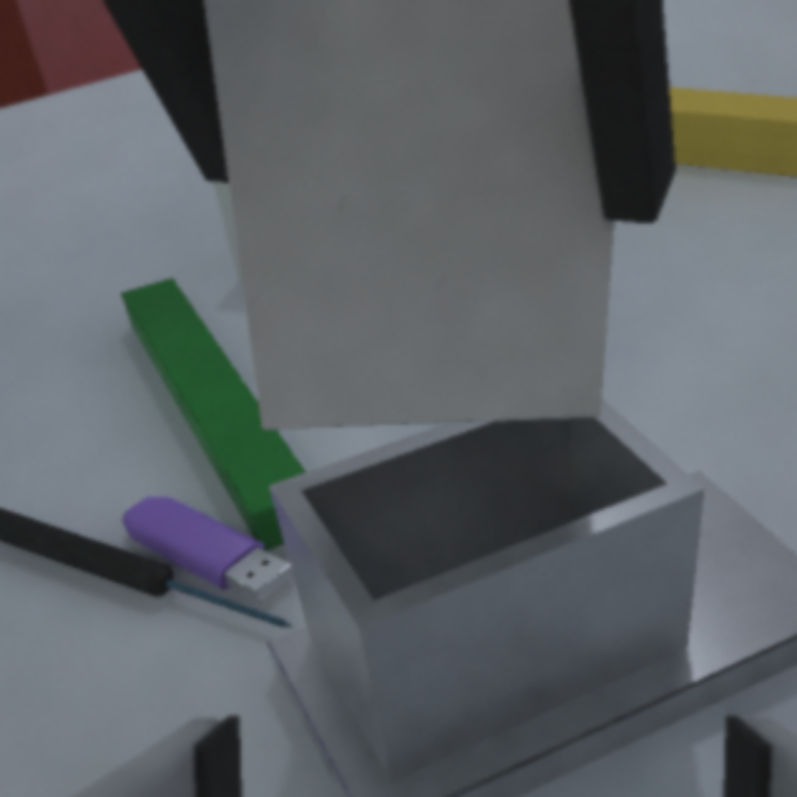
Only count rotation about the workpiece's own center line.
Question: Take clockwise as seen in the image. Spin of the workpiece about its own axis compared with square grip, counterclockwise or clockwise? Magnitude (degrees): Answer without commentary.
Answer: counterclockwise, 29.1°

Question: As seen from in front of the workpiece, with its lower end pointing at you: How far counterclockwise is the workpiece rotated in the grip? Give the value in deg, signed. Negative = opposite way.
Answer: -29.1
